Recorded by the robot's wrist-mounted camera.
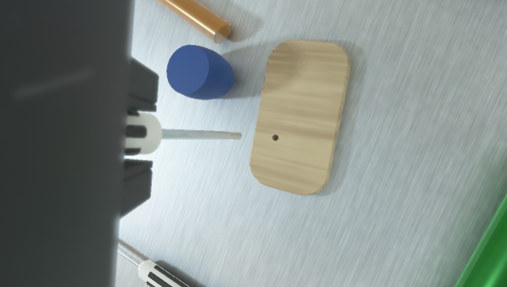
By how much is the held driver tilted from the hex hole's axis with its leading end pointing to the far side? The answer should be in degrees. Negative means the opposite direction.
-2.9
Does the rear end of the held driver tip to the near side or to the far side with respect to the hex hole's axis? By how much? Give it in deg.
2.9° to the far side
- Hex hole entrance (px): (275, 137)
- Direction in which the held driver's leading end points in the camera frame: [0.61, 0.05, 0.79]
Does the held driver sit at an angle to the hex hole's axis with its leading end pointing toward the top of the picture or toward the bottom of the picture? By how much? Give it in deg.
0.7° up
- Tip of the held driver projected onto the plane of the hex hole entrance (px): (275, 137)
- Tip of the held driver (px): (239, 135)
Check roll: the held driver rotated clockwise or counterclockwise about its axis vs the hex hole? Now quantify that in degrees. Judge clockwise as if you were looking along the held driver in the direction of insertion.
Hard to tell from this view: somewhere between 23.0° clockwise and 15.0° counterclockwise. I'd look again from closer, or from another side.
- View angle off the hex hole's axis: 18.4°
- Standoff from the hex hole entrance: 0.0447 m
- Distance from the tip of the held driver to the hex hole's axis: 0.0001 m
